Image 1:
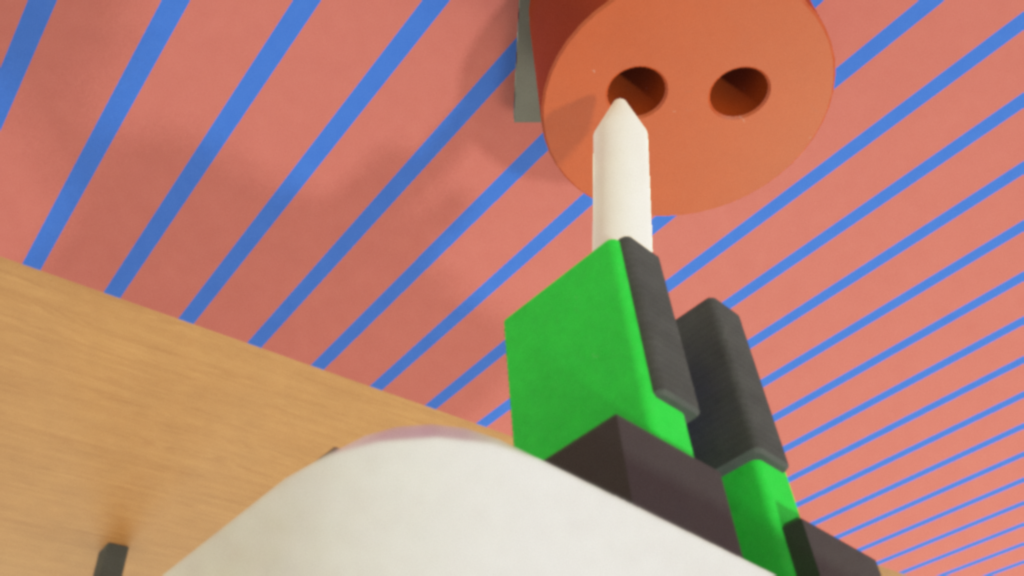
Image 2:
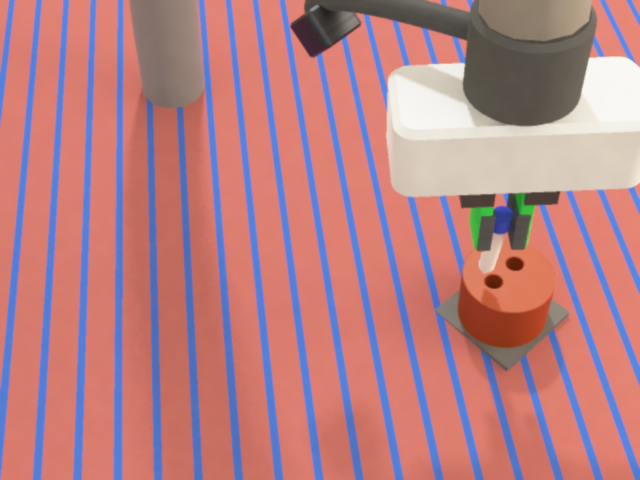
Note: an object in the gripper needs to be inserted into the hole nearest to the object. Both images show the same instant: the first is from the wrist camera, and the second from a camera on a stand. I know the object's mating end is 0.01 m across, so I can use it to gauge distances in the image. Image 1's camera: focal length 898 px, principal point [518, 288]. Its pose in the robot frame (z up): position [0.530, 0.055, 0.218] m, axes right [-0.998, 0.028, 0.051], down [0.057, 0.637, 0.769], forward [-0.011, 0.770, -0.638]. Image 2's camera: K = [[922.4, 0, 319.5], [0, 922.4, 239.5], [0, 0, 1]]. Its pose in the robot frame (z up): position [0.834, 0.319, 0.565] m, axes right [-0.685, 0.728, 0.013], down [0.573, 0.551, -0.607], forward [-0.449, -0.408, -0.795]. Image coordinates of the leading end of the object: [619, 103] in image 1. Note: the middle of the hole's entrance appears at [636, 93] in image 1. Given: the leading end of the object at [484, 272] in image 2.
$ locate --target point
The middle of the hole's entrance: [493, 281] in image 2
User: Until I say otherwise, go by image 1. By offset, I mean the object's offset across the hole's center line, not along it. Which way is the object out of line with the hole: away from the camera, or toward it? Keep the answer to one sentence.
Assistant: It is out of line toward the camera.
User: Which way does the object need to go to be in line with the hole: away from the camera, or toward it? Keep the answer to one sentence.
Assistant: It needs to go away from the camera.
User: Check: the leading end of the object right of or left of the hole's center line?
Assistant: Left
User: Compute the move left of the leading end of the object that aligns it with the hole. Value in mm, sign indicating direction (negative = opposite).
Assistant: -3.6
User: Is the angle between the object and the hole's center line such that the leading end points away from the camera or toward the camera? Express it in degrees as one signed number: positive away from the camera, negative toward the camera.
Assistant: -7
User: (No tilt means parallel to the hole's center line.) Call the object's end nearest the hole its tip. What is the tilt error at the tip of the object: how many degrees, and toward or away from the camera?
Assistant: 7° toward the camera
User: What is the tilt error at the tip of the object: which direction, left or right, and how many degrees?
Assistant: Right, 8°
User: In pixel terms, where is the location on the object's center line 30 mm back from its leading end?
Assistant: [621, 225]
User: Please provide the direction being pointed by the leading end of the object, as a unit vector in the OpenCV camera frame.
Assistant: [0.05, -0.82, 0.57]
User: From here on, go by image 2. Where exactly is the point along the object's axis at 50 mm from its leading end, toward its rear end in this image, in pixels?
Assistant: [496, 232]
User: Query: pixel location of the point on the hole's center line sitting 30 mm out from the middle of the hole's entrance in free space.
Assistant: [498, 251]
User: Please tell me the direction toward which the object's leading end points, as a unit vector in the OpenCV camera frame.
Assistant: [0.00, 0.50, 0.87]
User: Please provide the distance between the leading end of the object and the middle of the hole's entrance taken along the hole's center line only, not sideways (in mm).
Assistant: 10.3 mm
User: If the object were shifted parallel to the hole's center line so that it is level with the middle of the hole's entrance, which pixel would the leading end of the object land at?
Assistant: [482, 281]
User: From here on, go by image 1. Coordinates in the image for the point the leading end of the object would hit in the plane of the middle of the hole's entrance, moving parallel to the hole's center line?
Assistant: [612, 73]
